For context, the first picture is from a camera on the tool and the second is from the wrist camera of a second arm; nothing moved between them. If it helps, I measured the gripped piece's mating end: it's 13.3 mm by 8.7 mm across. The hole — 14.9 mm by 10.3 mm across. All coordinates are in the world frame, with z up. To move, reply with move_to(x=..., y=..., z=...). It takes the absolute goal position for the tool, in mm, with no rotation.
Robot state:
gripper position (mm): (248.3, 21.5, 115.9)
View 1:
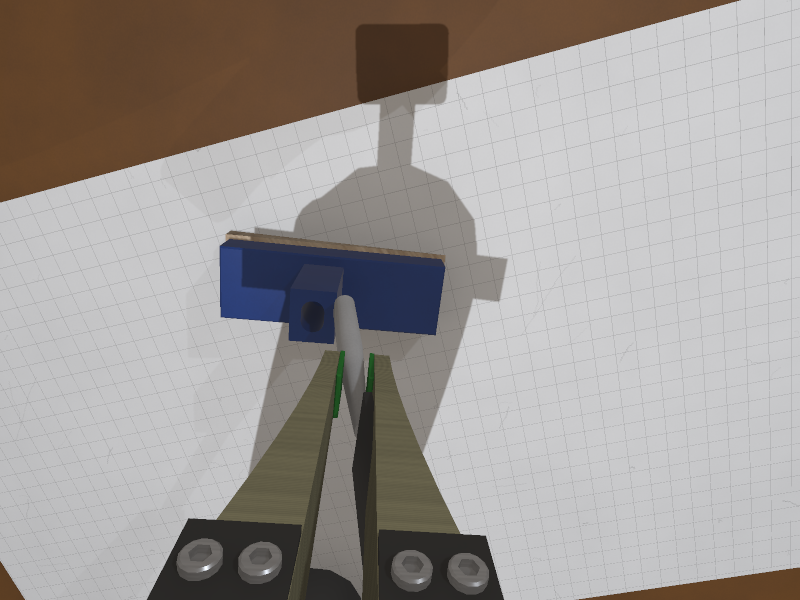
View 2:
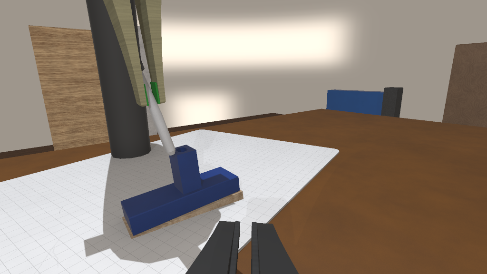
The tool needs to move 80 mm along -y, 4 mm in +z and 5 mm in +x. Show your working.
Now at (248.3, 21.5, 115.9)
Move by (5.0, -80.0, 4.0)
x: 248.3 + 5.0 = 253.3
y: 21.5 - 80.0 = -58.5
z: 115.9 + 4.0 = 119.9
So: move_to(x=253.3, y=-58.5, z=119.9)
